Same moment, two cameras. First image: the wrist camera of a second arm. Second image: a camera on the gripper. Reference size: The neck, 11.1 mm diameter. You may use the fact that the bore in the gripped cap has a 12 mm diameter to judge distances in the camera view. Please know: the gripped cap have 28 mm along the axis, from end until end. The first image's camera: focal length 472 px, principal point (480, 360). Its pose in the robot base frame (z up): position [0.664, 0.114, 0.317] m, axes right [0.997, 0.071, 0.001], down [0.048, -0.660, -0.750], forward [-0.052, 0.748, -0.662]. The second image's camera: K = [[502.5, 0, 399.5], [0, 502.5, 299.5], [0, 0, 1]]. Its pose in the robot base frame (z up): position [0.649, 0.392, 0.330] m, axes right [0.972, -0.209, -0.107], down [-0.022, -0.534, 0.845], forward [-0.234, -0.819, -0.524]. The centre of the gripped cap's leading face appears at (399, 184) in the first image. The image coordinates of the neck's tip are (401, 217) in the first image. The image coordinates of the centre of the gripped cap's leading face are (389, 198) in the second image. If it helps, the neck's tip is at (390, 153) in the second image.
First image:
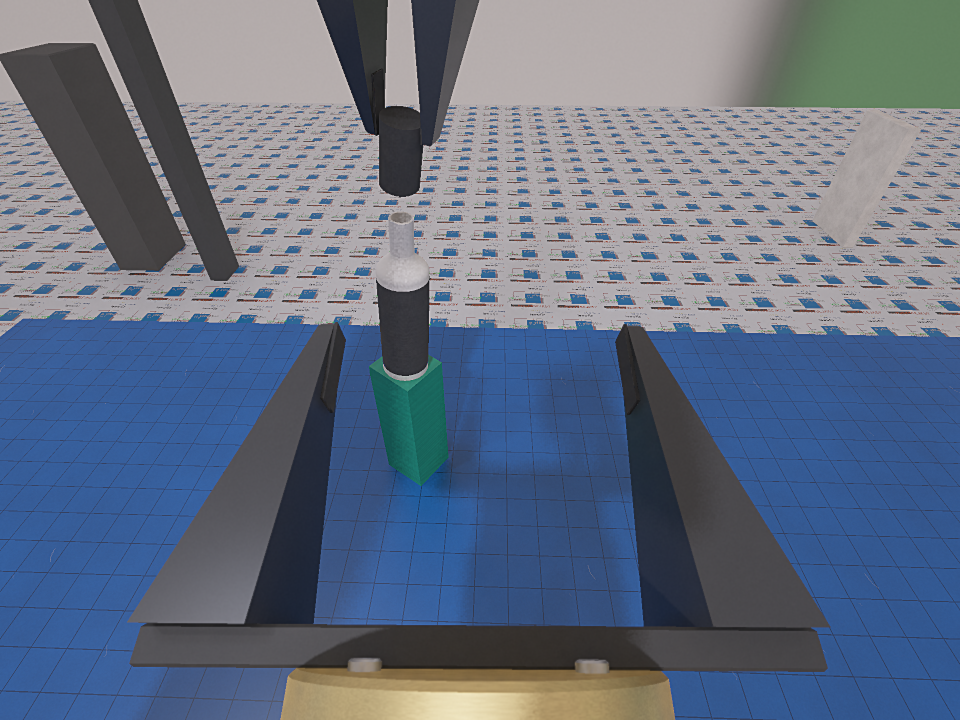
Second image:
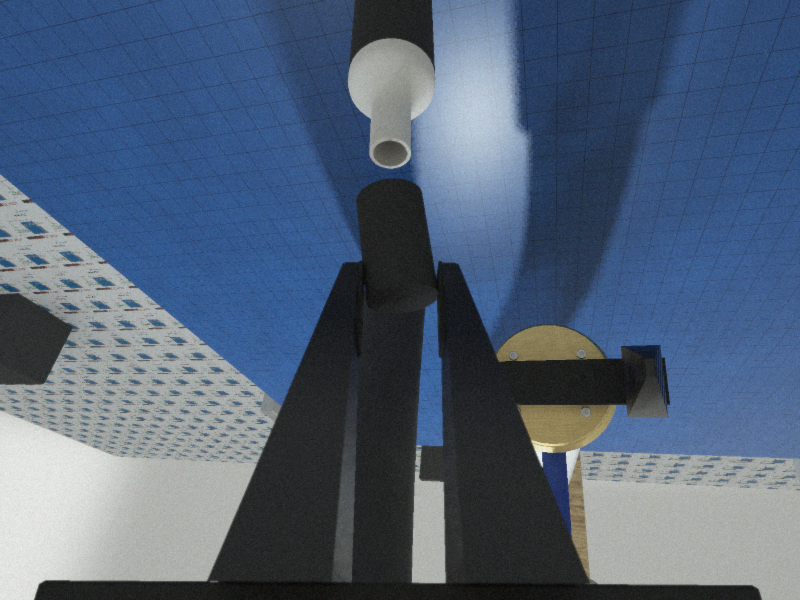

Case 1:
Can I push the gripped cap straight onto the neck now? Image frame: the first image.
No. Swing the gripped cap's back end 4° left and 9° farther from the camera, pivoting on its leading end. Then slide it straight on.
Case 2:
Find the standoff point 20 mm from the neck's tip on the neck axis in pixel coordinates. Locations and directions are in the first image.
(399, 171)
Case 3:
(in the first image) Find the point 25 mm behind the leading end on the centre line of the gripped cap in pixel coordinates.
(402, 125)
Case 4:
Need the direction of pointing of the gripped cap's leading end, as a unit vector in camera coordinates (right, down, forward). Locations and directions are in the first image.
[-0.17, 0.58, 0.79]
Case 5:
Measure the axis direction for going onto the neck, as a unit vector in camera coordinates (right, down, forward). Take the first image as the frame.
[-0.09, 0.70, 0.71]
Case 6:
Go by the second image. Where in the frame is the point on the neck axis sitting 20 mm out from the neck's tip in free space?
(388, 213)
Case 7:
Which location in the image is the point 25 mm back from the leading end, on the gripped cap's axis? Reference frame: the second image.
(401, 288)
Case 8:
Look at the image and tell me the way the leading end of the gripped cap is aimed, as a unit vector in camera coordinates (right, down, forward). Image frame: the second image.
[-0.12, -0.92, 0.38]
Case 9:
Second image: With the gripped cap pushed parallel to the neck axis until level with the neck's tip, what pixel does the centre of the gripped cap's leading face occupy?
(390, 154)
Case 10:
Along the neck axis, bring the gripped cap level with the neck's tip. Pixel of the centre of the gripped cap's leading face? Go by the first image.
(400, 217)
